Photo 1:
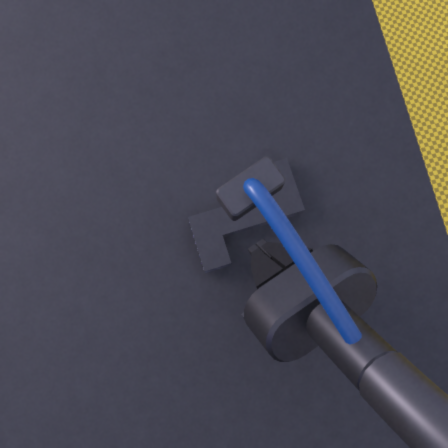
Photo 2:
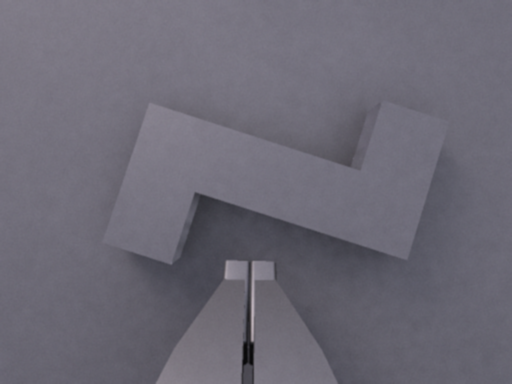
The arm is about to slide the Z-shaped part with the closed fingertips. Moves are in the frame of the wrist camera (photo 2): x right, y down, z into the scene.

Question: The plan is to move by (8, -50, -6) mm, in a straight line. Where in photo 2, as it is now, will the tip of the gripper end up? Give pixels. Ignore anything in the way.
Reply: (270, 148)

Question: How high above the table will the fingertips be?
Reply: 20 mm

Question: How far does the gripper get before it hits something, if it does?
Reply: About 24 mm

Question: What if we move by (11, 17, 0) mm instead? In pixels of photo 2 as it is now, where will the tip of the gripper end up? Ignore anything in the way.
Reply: (277, 316)

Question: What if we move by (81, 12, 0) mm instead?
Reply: (449, 304)

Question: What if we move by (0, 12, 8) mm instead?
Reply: (250, 296)
